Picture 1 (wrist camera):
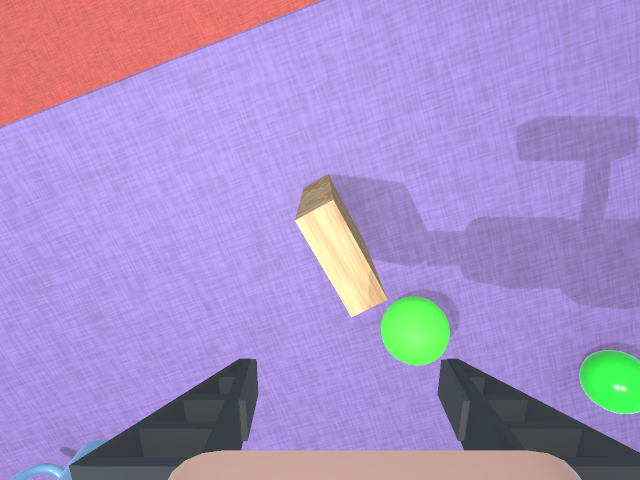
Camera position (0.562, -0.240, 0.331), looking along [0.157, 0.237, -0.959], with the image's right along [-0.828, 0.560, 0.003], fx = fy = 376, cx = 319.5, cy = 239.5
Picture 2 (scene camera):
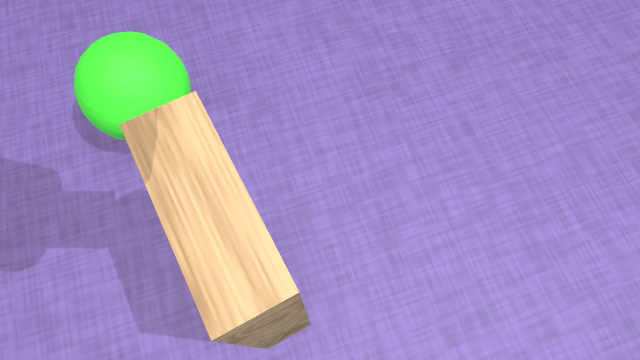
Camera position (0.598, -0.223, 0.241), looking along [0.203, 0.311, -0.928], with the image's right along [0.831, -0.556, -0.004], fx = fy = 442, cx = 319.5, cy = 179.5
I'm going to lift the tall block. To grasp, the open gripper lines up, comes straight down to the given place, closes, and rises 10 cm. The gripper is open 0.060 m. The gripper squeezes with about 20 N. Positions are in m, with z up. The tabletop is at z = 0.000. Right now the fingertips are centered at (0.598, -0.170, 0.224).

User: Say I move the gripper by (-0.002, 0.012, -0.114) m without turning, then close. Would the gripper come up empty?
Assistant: No.

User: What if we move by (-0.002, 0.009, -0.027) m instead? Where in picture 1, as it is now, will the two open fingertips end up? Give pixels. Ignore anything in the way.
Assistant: (285, 347) and (433, 347)

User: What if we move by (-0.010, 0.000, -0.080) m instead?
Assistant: (295, 272) and (408, 272)

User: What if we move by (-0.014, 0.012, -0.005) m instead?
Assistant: (312, 373) and (485, 373)

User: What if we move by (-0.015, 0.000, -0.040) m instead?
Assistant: (299, 300) and (440, 300)

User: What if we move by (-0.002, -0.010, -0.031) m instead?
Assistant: (259, 308) and (407, 308)

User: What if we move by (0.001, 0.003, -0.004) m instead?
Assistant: (261, 377) and (435, 377)

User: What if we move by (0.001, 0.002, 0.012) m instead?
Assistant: (251, 408) and (450, 408)

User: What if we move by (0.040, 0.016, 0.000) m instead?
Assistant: (195, 462) and (363, 462)
